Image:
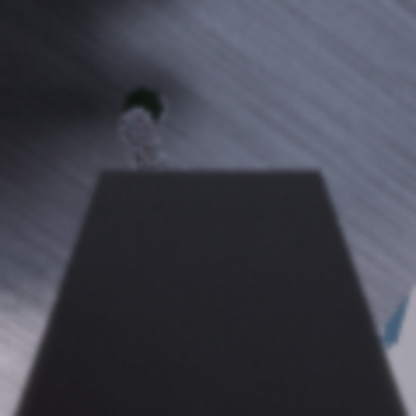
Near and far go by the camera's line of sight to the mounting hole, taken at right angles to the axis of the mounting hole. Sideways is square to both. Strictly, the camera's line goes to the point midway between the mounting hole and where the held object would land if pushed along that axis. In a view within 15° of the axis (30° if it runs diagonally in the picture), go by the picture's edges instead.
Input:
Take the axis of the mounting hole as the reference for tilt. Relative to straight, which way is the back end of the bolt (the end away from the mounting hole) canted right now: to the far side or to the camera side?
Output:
Far side

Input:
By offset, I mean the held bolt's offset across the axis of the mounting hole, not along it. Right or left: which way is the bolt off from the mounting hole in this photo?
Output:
It's off to the left.

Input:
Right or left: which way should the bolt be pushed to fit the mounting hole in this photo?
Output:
It should be pushed to the right.

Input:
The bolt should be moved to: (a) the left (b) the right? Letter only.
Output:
b
